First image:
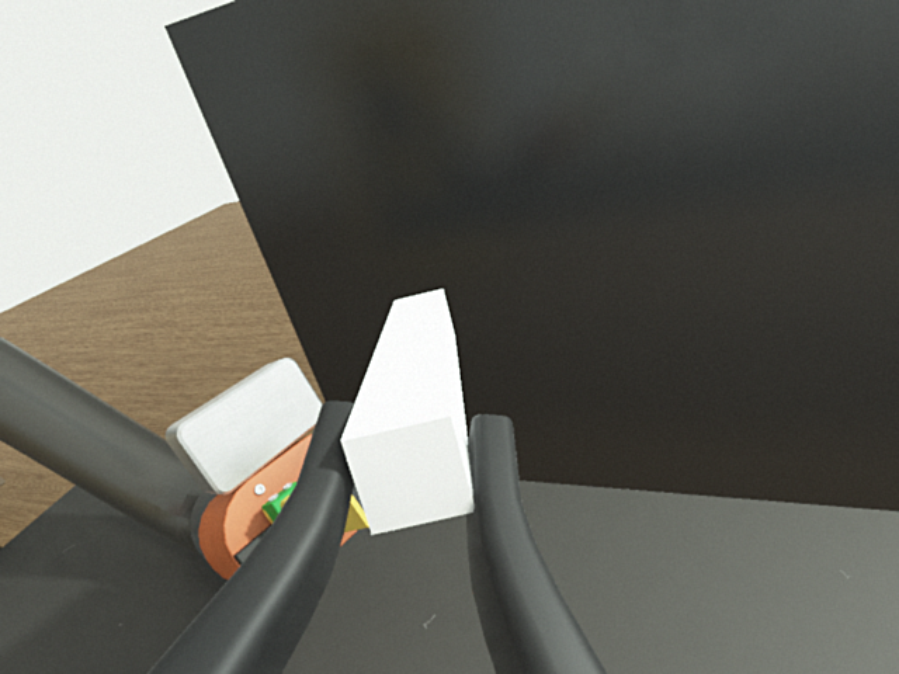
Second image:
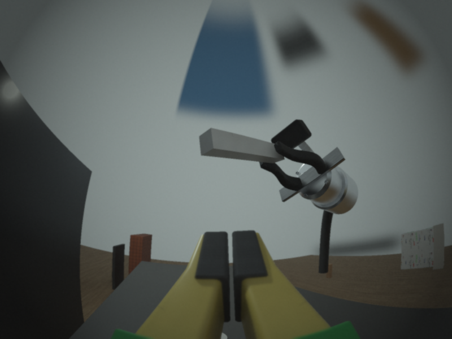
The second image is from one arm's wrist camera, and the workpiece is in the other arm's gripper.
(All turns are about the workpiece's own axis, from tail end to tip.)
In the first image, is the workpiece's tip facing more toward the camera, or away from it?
away

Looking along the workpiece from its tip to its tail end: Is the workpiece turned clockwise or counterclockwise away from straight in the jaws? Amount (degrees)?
clockwise, 19 degrees

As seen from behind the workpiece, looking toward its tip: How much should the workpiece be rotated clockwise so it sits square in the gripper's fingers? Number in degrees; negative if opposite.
19

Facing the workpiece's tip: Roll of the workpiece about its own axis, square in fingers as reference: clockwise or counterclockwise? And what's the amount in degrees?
clockwise, 19 degrees

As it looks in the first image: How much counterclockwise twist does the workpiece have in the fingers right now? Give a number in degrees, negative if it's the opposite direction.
19
